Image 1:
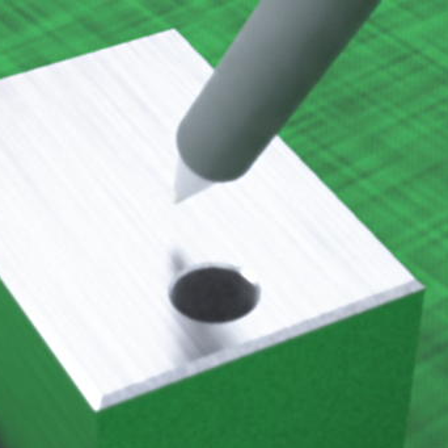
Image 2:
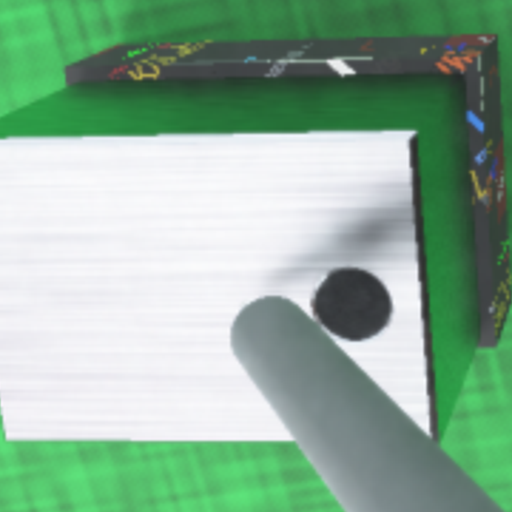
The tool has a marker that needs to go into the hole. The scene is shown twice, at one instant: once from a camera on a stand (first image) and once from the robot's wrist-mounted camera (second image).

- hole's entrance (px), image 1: (214, 292)
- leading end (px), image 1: (174, 201)
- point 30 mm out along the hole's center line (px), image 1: (219, 109)
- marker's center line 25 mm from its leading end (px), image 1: (234, 117)
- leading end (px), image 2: (244, 304)
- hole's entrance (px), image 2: (352, 306)
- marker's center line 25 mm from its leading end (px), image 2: (283, 350)
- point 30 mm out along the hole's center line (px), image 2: (296, 391)
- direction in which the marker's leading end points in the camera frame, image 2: [-0.41, -0.17, 0.90]
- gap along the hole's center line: 4.2 mm
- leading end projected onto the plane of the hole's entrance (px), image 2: (253, 294)
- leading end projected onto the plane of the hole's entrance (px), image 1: (174, 224)
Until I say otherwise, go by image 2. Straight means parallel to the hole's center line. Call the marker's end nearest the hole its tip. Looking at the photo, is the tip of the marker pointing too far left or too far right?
It's pointing too far left.
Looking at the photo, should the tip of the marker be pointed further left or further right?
It should be pointed further right.
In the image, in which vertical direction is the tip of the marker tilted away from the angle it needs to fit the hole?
Down
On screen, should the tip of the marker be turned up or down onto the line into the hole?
up
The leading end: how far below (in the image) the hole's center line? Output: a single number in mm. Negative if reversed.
-1.4
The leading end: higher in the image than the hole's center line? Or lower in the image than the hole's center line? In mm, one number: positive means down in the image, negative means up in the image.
-1.4
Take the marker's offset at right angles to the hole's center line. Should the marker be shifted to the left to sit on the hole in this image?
No
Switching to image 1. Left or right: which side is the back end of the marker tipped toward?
Right
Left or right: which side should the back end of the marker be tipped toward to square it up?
Left
